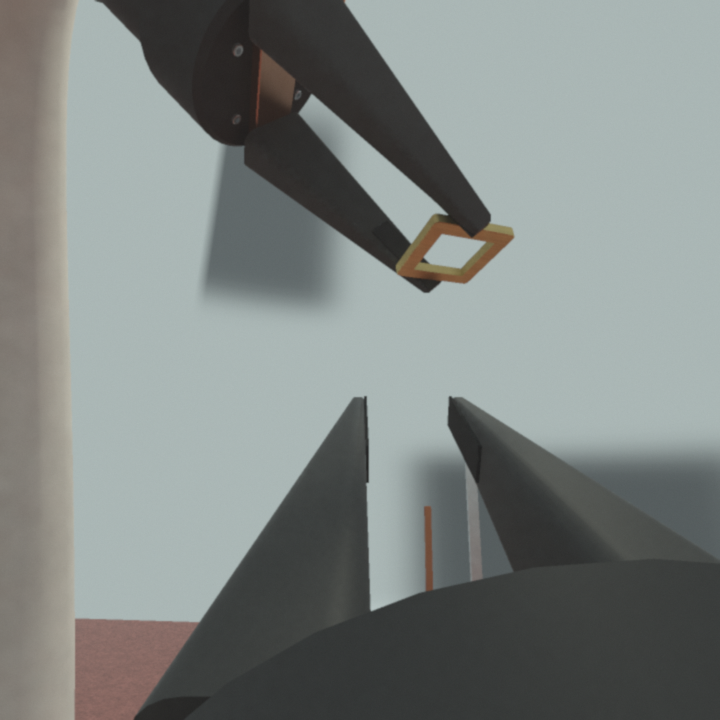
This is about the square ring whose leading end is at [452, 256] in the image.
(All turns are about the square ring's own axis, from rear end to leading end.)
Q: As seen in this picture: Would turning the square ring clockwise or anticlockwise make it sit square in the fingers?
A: anticlockwise
